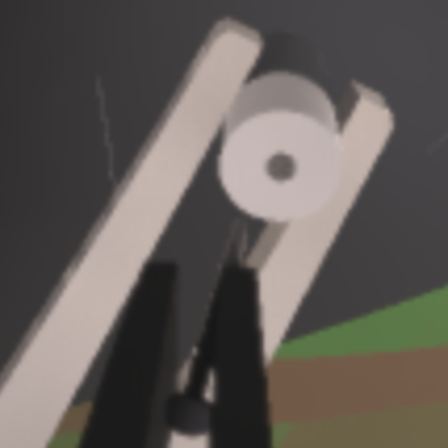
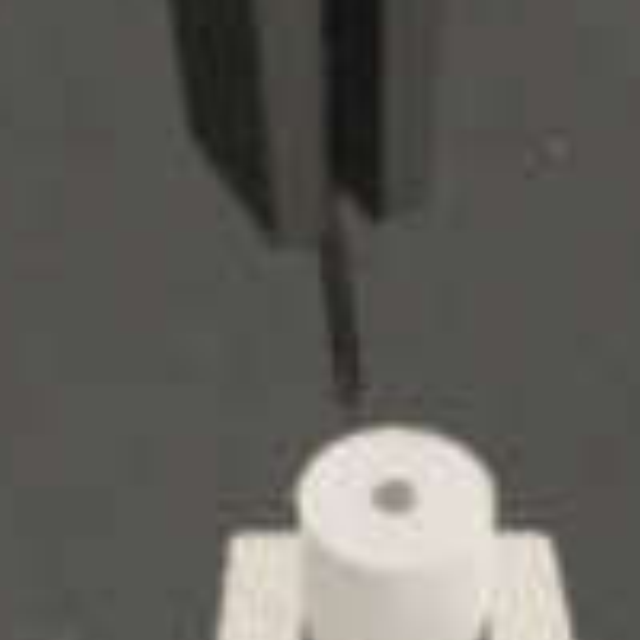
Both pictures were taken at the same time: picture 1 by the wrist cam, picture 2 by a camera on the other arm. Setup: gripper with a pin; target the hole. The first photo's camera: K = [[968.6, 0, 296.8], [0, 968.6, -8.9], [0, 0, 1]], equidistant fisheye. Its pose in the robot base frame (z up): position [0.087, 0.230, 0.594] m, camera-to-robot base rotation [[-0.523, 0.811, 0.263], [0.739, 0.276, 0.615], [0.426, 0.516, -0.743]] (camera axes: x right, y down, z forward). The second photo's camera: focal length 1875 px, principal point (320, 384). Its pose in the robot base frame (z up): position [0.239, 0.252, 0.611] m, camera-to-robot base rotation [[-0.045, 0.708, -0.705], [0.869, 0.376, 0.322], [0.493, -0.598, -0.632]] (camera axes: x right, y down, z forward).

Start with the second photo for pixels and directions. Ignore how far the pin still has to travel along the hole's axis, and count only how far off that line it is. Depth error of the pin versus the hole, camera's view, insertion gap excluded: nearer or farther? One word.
nearer

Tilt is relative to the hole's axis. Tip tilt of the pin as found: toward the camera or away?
As found, the tip is tilted 3° away from the camera.

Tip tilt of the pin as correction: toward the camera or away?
As correction, the tip should be tilted 3° toward the camera.

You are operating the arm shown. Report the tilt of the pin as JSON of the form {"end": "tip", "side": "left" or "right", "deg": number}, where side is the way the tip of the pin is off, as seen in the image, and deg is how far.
{"end": "tip", "side": "right", "deg": 5}

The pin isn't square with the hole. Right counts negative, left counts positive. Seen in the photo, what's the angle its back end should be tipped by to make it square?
-5°

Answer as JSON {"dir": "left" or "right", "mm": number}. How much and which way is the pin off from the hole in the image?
{"dir": "left", "mm": 3.4}

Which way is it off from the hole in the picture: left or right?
Left
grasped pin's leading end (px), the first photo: (243, 217)
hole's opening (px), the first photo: (280, 167)
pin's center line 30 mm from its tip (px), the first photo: (201, 370)
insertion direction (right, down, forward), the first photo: [-0.02, -0.27, 0.96]
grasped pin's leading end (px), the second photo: (354, 422)
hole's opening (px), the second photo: (395, 497)
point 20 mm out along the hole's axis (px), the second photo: (401, 306)
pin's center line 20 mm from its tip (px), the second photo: (328, 218)
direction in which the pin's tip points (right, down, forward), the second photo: [0.10, 0.71, 0.70]
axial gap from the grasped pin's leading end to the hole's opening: 11.3 mm
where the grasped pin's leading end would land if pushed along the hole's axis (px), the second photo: (353, 525)
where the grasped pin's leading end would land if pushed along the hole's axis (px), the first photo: (245, 175)

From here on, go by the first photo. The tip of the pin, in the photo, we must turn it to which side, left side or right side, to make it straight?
left

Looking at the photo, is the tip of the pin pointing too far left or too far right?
It's pointing too far right.
